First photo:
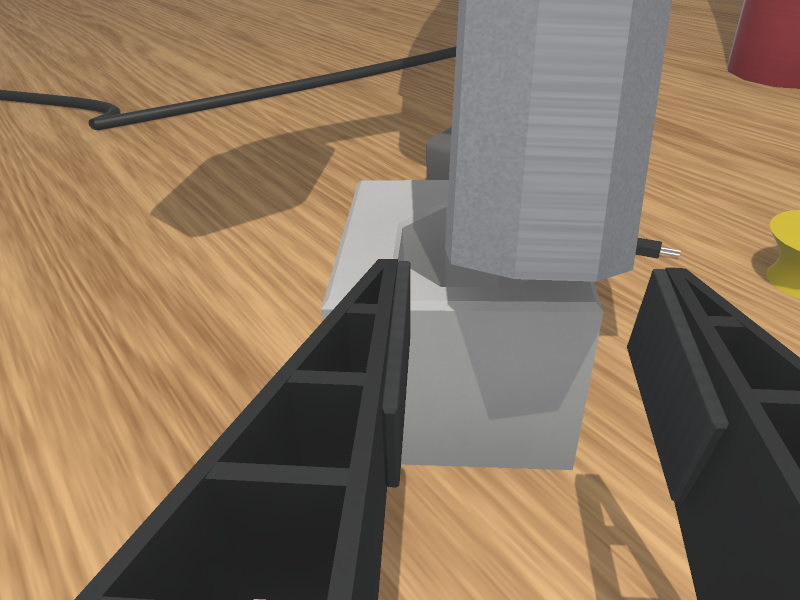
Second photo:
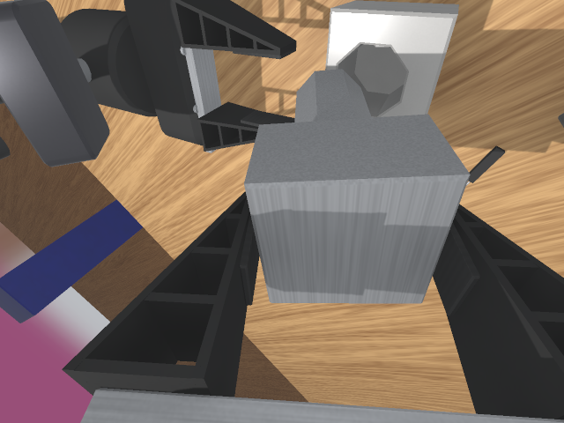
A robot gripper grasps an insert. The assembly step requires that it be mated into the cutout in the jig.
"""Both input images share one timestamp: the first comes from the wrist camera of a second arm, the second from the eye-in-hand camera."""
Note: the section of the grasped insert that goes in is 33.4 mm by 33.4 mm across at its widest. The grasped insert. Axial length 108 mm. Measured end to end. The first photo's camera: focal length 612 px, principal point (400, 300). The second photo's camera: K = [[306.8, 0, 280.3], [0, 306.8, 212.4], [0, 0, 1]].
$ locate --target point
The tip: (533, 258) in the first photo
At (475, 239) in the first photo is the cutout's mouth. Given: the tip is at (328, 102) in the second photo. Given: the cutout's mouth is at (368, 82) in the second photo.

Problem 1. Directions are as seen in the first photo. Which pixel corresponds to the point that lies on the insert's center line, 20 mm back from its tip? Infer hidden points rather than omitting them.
(544, 152)

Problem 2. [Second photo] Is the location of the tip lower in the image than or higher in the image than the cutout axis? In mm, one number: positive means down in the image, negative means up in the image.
11

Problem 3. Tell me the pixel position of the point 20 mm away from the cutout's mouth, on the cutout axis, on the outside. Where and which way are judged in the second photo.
(359, 94)

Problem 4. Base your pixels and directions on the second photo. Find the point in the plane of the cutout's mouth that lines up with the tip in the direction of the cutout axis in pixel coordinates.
(332, 98)

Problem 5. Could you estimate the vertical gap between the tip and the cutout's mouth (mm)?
7 mm

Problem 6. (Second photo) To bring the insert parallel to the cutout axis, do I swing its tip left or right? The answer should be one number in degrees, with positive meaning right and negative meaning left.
21.1

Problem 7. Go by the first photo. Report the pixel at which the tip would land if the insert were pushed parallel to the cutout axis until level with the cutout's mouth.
(531, 288)

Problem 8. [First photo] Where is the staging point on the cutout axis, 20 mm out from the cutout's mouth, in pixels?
(478, 156)

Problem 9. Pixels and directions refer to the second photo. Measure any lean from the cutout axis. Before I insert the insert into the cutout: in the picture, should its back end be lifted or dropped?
Lifted

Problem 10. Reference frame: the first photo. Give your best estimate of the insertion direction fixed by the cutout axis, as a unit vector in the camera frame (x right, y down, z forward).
[0.05, 0.80, 0.60]

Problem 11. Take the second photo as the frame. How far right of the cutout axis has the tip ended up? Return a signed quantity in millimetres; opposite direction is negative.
-18

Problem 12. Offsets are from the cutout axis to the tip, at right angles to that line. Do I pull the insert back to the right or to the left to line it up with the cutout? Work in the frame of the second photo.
right
